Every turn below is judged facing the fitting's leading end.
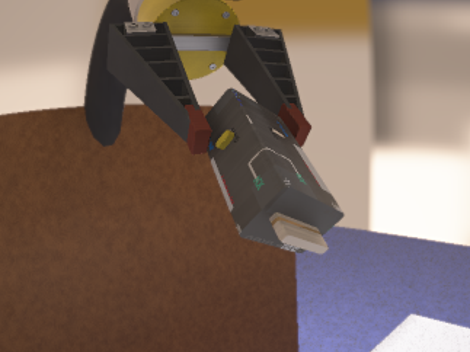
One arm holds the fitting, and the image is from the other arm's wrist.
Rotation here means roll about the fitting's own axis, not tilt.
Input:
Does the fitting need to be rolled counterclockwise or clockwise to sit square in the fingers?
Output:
Counterclockwise
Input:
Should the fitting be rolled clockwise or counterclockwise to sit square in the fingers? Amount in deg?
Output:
Counterclockwise, 28°
